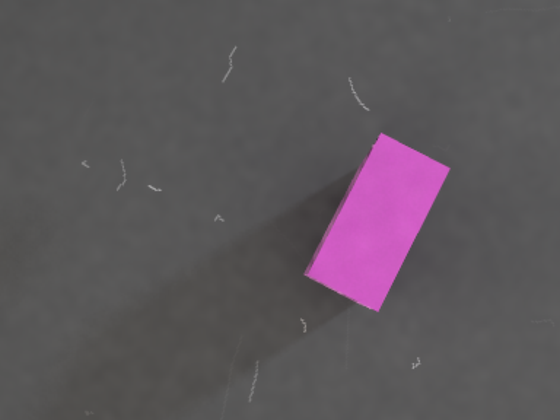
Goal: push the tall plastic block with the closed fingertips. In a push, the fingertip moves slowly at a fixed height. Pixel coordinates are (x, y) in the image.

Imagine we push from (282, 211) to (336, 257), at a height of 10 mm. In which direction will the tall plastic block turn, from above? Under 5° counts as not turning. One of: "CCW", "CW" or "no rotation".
CCW
